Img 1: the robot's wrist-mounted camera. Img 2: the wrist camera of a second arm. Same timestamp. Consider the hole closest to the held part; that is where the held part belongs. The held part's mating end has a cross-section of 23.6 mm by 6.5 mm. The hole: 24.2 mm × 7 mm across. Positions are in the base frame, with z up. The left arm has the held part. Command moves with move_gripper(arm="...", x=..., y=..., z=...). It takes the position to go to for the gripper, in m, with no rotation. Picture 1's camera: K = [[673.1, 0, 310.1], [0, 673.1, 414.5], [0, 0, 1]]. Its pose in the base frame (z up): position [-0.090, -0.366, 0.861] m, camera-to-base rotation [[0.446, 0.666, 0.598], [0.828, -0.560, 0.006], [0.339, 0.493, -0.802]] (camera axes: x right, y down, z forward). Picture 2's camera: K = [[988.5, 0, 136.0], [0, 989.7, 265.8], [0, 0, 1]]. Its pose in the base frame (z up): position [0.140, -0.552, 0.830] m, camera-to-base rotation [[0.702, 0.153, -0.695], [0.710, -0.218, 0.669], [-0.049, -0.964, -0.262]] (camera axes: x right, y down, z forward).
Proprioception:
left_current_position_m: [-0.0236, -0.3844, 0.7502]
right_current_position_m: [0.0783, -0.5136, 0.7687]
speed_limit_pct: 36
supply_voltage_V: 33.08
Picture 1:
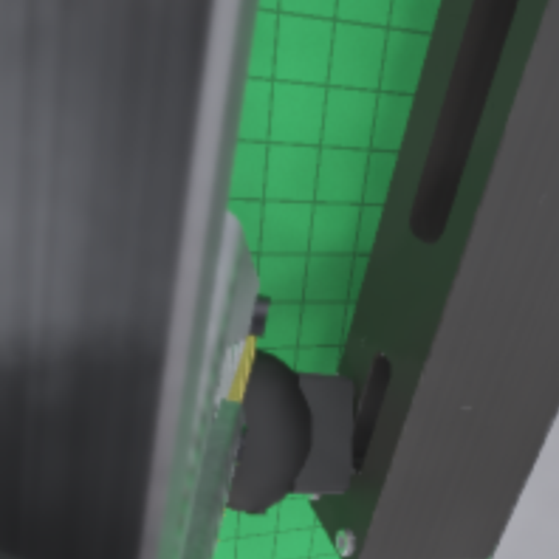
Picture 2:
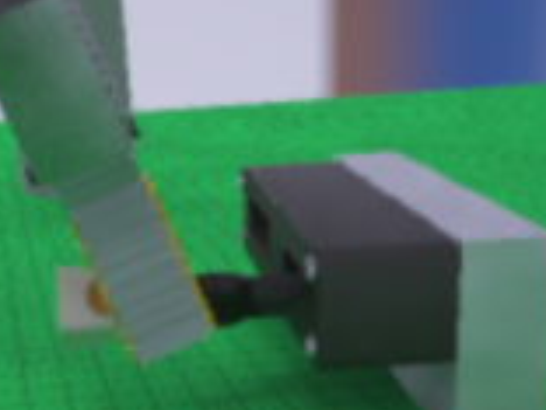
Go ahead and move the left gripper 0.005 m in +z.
move_gripper(arm="left", x=-0.0236, y=-0.3844, z=0.7552)
